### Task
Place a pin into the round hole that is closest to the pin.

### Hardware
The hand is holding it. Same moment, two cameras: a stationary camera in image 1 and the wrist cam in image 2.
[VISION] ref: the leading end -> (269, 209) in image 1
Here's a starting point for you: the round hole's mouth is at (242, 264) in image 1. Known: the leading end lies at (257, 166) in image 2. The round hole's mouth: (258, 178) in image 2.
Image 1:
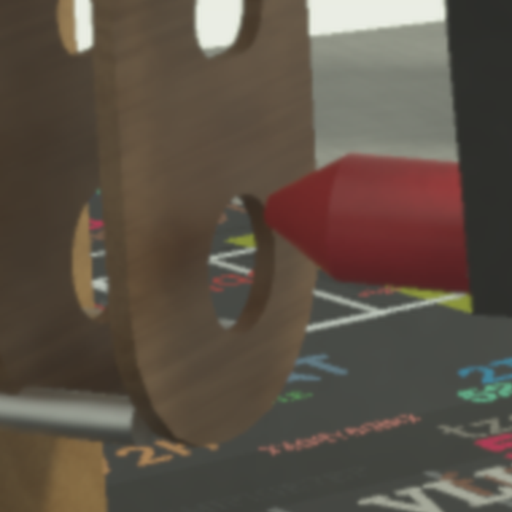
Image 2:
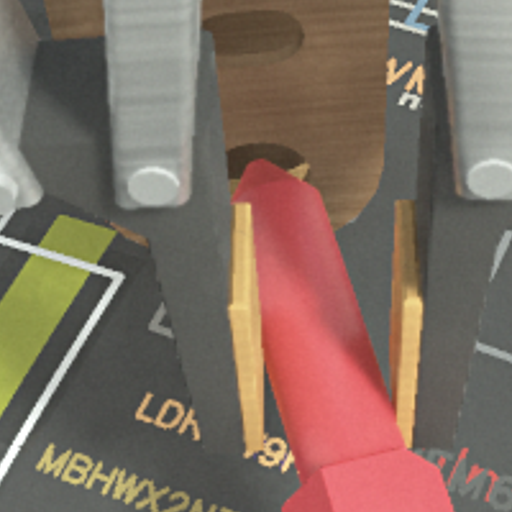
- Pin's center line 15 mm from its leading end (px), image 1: (411, 223)
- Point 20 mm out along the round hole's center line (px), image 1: (419, 277)
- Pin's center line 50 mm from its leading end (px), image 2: (360, 487)
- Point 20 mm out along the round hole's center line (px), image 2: (267, 288)
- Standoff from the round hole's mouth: 3 mm
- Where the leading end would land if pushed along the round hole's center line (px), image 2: (256, 149)
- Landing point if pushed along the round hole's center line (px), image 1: (240, 207)

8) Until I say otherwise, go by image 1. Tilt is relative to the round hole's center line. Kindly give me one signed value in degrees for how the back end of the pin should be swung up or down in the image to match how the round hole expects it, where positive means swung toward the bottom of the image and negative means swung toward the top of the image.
-2°

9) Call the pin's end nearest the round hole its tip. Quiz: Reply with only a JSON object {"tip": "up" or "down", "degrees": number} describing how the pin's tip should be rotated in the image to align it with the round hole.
{"tip": "down", "degrees": 2}

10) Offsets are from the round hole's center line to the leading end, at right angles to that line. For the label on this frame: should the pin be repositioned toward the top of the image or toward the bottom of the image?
Bottom

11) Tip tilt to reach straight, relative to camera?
11° away from the camera.

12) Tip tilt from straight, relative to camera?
11° toward the camera.

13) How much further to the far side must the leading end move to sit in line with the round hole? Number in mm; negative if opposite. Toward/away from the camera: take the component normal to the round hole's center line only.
+1

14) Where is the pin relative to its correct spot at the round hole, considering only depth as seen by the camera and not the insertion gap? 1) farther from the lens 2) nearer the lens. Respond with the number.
2

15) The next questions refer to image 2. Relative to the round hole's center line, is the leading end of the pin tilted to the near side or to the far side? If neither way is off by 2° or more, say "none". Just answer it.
Near side

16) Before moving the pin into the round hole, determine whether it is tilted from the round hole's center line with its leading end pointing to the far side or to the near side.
Near side
